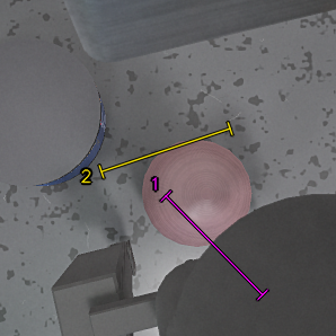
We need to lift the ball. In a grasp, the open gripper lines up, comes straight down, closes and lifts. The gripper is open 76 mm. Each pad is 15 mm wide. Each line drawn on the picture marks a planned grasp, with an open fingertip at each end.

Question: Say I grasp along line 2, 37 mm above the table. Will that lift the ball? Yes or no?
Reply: No
